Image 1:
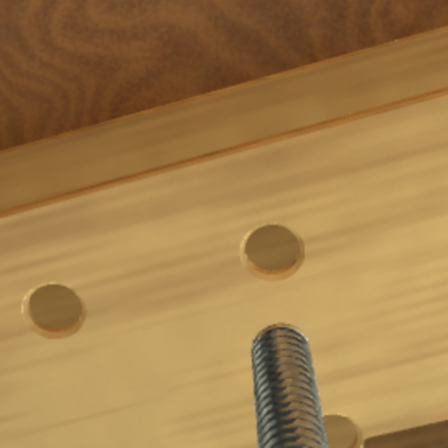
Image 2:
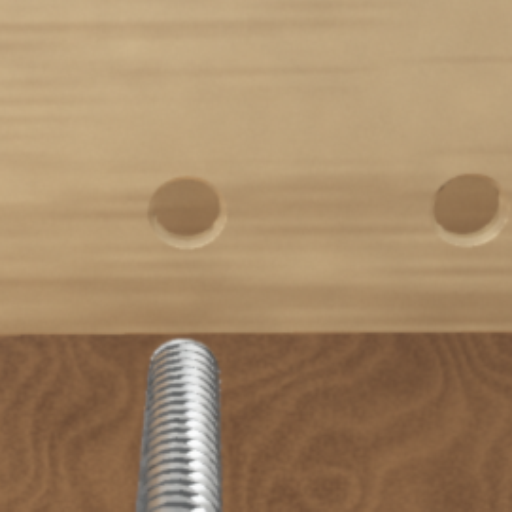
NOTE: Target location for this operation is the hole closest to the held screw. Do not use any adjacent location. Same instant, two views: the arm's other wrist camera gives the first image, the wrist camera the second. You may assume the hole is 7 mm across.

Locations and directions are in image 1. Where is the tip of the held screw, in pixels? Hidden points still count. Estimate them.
(280, 348)
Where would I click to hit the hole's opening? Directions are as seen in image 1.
(272, 252)
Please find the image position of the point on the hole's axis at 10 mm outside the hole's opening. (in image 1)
(273, 294)
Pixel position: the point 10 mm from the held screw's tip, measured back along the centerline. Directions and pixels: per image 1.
(288, 412)
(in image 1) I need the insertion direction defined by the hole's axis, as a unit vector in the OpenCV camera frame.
[-0.02, -0.28, 0.96]
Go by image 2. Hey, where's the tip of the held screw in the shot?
(184, 368)
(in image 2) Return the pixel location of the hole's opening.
(187, 212)
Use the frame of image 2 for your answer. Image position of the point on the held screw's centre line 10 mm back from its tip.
(181, 444)
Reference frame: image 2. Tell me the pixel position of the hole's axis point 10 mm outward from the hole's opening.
(191, 258)
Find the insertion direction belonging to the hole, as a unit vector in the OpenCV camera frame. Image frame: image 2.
[0.02, -0.29, 0.96]
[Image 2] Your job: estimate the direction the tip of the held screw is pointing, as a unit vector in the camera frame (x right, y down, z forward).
[0.07, -0.29, 0.95]
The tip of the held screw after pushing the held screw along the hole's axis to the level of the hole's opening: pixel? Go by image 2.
(176, 234)
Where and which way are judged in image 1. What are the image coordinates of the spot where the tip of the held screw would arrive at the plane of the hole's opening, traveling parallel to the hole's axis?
(275, 232)
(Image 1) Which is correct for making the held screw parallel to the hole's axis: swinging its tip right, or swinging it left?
Right
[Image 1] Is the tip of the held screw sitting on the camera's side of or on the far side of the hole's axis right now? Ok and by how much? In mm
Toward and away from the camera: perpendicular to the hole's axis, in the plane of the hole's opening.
2.7 mm to the camera's side
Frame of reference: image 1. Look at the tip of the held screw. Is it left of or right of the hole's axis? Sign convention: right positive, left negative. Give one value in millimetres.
+0.5
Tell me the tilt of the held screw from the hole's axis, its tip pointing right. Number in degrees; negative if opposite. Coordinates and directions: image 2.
+3
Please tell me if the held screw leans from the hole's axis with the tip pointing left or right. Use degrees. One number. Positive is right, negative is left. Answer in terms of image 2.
+3
